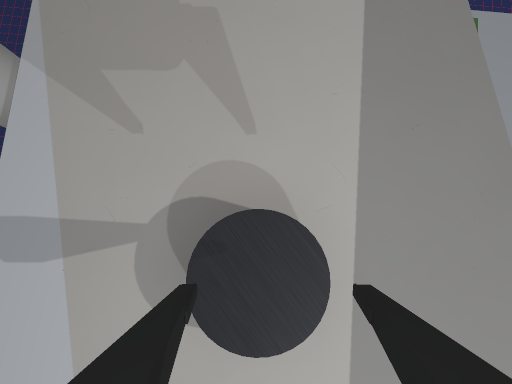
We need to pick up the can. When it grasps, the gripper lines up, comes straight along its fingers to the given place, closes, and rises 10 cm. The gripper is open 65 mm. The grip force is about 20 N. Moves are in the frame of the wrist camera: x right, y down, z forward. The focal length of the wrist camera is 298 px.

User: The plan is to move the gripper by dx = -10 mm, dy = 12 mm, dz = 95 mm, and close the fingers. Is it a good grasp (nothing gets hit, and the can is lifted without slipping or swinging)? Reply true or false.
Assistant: false

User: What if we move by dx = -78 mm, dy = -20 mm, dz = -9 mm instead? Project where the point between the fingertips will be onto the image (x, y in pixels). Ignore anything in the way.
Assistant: (74, 244)
